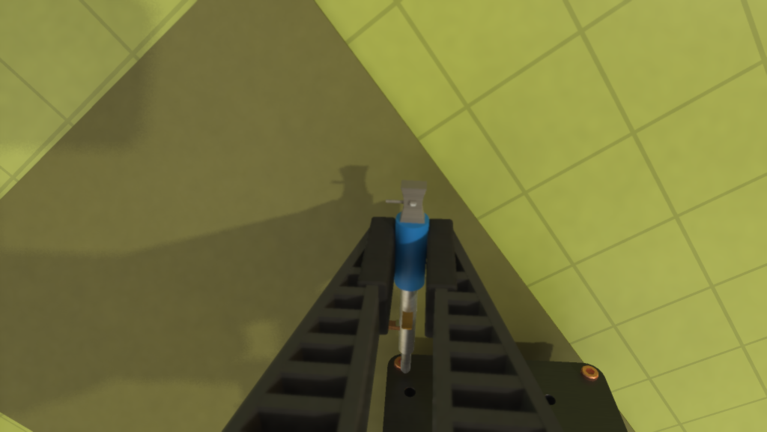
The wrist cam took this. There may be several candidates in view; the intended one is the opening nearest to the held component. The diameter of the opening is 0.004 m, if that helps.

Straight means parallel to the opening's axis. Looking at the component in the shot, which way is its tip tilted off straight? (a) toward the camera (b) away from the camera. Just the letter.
b

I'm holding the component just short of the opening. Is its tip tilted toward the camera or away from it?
Away from the camera.

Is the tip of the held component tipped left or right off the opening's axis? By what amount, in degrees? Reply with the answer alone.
left, 1°

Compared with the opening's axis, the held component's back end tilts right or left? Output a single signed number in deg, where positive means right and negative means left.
+1

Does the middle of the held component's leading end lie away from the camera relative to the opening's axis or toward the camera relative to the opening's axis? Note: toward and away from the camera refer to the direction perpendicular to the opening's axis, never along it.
away

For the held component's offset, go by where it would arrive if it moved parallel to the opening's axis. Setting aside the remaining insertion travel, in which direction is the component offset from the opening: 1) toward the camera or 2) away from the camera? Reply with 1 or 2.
2

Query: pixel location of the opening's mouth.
(409, 391)

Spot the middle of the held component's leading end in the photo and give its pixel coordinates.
(405, 371)

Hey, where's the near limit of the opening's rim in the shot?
(409, 396)

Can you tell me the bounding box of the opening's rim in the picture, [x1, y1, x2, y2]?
[404, 387, 415, 396]

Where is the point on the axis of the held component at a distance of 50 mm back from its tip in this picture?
(410, 267)

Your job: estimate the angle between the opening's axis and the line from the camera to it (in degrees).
38°

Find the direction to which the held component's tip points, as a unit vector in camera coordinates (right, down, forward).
[0.00, 0.83, 0.56]

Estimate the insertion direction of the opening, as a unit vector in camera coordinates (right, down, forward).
[0.01, 0.85, 0.52]

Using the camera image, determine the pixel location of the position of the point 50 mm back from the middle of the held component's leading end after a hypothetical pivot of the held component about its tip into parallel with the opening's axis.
(407, 263)

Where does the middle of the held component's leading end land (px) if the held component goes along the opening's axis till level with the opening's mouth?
(405, 375)

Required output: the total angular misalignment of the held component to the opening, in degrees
2°
